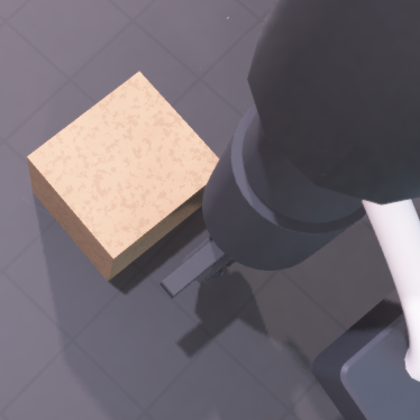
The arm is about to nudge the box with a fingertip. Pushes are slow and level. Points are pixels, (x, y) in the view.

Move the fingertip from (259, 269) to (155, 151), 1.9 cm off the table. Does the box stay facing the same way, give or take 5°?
No.
